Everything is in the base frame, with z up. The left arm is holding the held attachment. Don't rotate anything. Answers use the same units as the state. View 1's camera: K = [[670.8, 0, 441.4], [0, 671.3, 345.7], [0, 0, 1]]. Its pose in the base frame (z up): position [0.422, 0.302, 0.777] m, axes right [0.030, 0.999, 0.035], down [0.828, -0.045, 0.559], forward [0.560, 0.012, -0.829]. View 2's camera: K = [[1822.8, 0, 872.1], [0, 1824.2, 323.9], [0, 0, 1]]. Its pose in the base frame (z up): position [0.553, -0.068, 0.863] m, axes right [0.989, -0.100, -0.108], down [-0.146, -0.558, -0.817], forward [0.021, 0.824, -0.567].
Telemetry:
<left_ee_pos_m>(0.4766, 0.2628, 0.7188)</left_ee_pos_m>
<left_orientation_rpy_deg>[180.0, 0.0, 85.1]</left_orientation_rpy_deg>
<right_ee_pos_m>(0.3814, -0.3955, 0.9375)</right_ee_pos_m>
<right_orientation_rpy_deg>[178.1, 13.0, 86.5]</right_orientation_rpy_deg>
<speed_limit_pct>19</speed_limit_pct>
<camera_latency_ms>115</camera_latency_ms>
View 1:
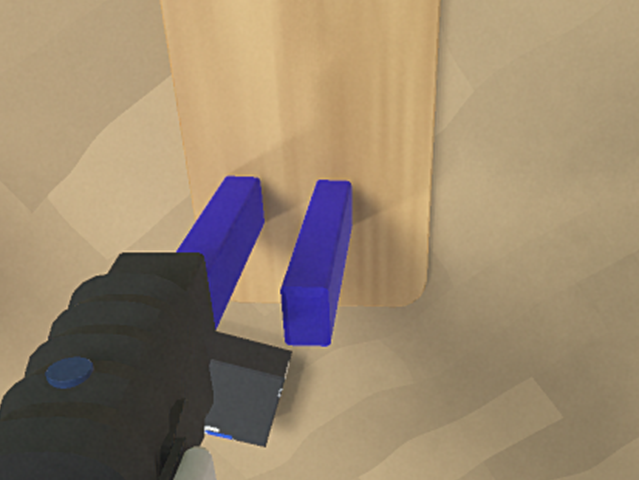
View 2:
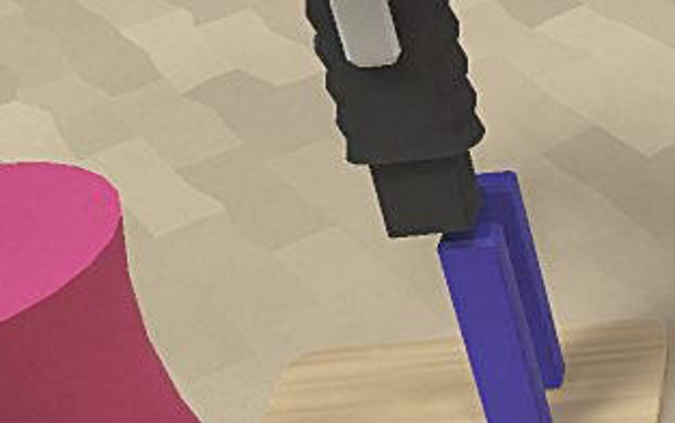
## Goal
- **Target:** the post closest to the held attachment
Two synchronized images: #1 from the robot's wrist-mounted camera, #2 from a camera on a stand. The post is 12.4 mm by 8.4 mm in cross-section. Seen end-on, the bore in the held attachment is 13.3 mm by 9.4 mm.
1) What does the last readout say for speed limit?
19%
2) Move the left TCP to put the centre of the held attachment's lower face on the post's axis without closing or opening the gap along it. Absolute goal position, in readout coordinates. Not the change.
(0.4823, 0.2622, 0.7188)
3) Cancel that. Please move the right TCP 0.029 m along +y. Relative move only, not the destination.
(0.0000, 0.0290, 0.0000)
